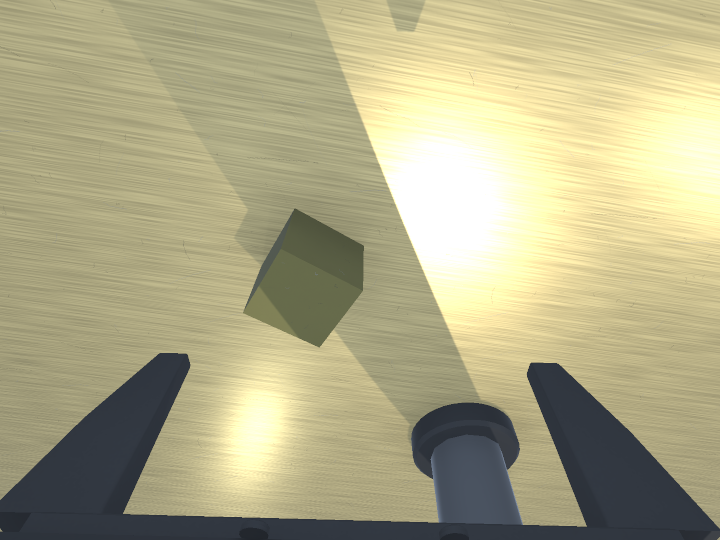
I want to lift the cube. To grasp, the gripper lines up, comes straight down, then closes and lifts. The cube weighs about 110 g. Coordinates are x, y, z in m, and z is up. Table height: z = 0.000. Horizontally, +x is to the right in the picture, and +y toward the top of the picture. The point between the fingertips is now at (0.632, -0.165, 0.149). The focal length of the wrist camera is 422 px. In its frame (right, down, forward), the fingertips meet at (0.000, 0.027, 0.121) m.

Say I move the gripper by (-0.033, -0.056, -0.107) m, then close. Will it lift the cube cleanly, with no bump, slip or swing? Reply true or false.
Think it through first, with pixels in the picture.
Open fingertips: (220, 294) and (389, 298)
Their height above the table: 0.041 m
Way in: clear.
The fingers overlap it by 0.008 m from their tips.
Width at the pads: 0.059 m
Once gripped, the pads press on it about 30° from head-on.
Weight: about 110 g
Center of mass: (307, 277), 0.003 m horizontally from the middle of where it's gripped
The pads can hold that.
Answer: true
